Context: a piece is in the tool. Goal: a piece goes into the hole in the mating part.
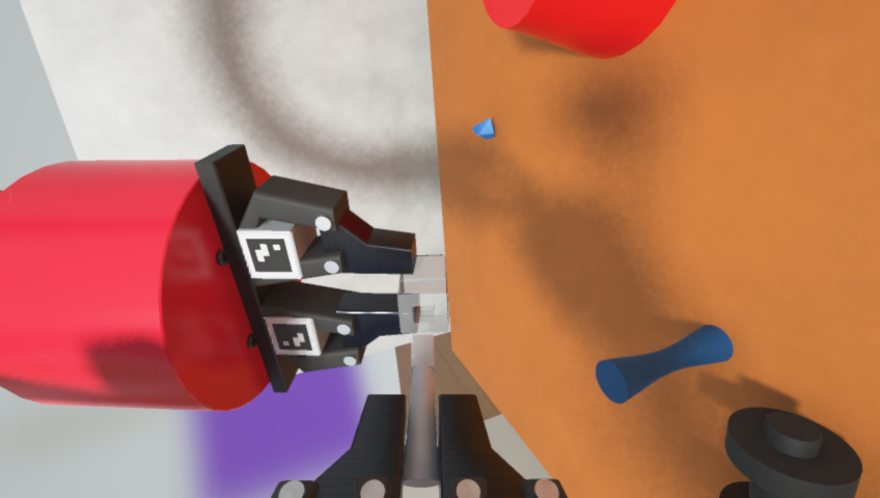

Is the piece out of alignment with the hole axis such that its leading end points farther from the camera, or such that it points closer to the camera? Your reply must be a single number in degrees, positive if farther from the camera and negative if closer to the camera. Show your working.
If it were straight, the piece would be seen about 43° from end-on
It's seen about 64° from end-on
Its tail end leans 64 - 43 = 21° farther from the camera, so its leading end points closer to the camera
Answer: -21
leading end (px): (423, 339)
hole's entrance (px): (423, 314)
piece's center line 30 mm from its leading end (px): (421, 456)
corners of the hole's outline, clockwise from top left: (412, 307), (433, 306), (434, 322), (414, 323)
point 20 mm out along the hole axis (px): (423, 364)
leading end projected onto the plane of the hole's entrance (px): (423, 315)
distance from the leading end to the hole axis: 0.1 mm
